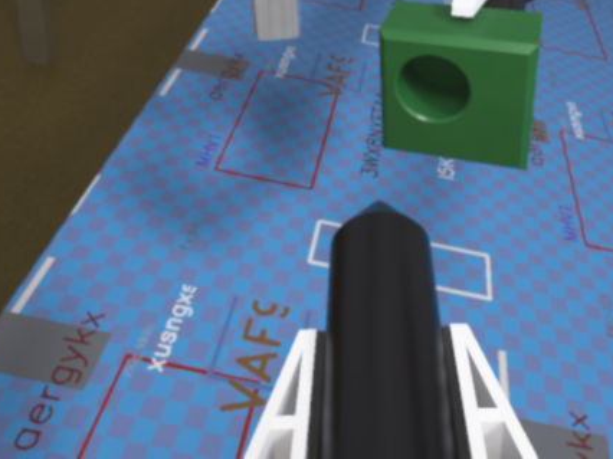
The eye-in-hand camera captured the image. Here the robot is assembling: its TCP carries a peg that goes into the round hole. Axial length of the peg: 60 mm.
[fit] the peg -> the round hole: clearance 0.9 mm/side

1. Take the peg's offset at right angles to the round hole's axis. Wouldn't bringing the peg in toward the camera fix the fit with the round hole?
No

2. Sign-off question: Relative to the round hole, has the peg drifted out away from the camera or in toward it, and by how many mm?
In toward the camera, 5.3 mm

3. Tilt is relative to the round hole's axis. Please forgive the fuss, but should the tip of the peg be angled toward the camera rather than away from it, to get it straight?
Yes

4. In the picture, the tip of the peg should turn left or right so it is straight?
right

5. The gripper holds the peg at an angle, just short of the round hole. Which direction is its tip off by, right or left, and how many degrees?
Left, 16.5 degrees
